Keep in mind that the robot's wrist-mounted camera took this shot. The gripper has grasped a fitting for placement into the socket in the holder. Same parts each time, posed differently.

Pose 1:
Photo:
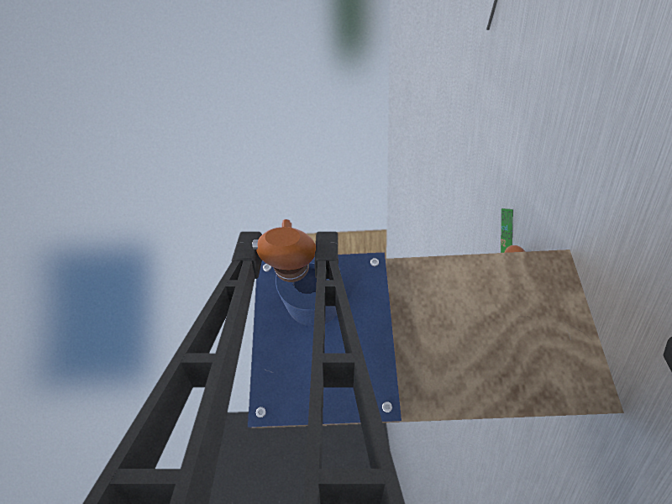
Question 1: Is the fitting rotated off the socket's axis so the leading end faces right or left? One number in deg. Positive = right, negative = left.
-1

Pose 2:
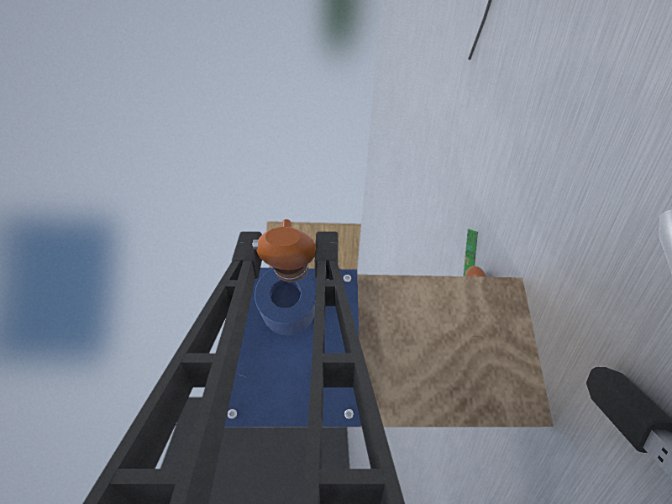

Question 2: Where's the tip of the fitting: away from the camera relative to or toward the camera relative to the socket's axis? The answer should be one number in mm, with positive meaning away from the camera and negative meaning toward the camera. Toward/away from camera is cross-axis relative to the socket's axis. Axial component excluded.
1.4

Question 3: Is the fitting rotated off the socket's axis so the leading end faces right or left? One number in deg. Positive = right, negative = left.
3

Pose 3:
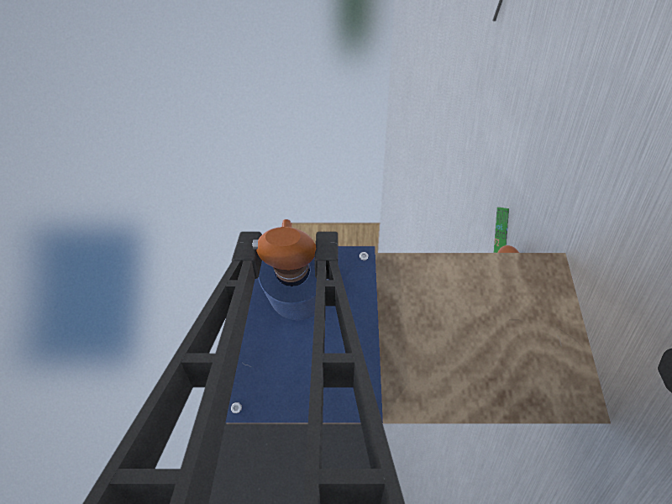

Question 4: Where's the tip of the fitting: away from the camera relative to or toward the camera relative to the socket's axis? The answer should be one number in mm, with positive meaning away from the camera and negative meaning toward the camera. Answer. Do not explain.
0.1

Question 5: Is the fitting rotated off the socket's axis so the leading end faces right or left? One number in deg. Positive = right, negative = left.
0
